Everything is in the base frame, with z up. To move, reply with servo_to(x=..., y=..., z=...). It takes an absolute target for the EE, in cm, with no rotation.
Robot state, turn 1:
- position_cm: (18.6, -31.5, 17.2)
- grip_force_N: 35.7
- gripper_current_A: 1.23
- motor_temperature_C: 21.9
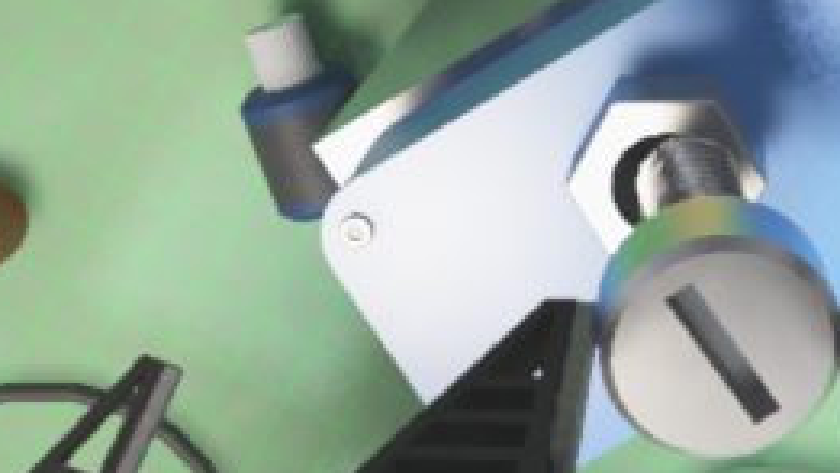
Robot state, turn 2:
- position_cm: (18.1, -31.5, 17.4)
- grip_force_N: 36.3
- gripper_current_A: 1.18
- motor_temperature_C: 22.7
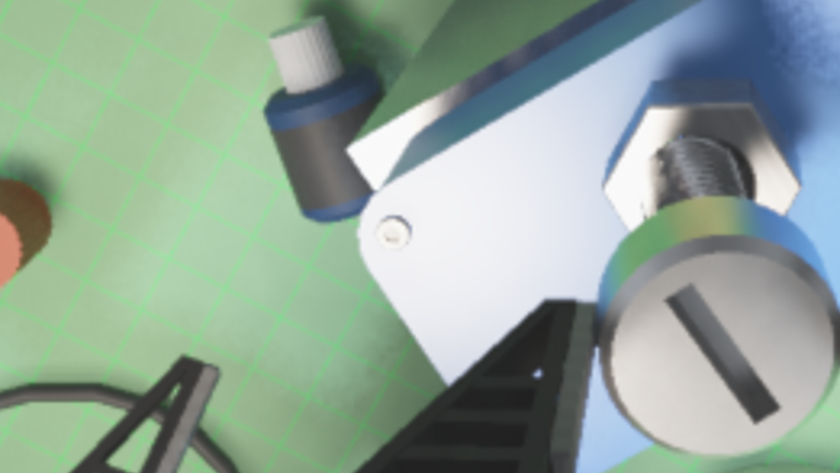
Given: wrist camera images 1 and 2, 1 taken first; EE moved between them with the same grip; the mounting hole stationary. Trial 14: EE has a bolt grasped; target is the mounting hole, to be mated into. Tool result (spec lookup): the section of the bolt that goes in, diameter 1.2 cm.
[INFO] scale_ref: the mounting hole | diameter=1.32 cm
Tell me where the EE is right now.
(18.1, -31.5, 17.4)
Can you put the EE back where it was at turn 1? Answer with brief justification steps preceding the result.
Now at (18.1, -31.5, 17.4)
Move by (0.5, 0.0, -0.2)
x: 18.1 + 0.5 = 18.6
y: -31.5 + 0.0 = -31.5
z: 17.4 - 0.2 = 17.2
So: servo_to(x=18.6, y=-31.5, z=17.2)
